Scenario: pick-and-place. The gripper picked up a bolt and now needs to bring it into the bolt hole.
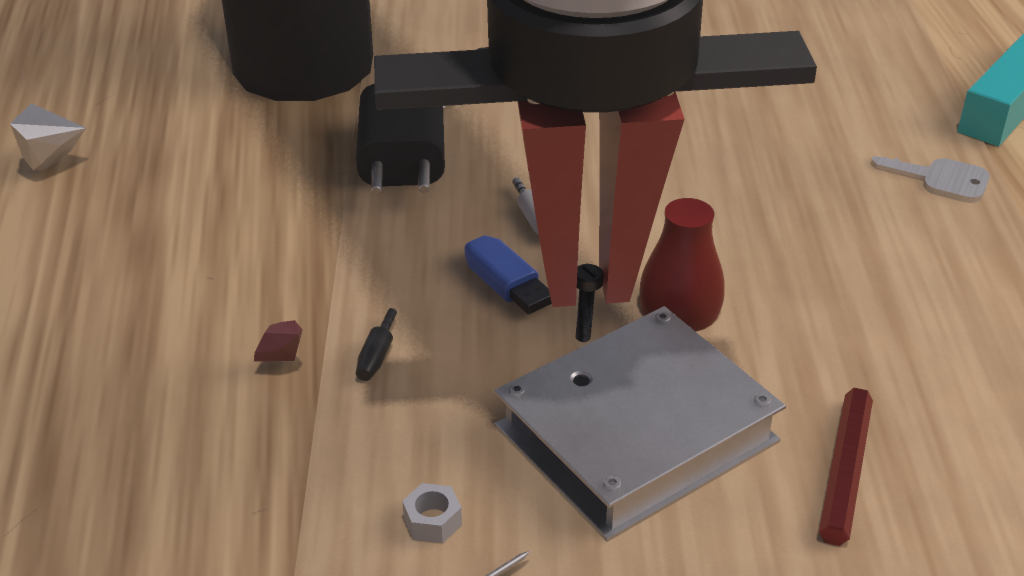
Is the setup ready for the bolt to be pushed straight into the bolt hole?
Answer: No. Swing the bolt's rear end 2° left and 2° closer to the camera, pivoting on its lower end. Shift the bolt 3 mm farther from the camera. Then slide it straight in.
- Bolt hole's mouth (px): (581, 378)
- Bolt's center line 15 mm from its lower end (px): (586, 300)
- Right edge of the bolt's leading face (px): (590, 338)
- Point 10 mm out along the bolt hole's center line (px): (582, 356)
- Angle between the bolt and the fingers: 4°
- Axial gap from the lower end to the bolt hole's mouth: 20 mm
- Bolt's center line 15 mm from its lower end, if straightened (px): (584, 301)
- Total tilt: 3°
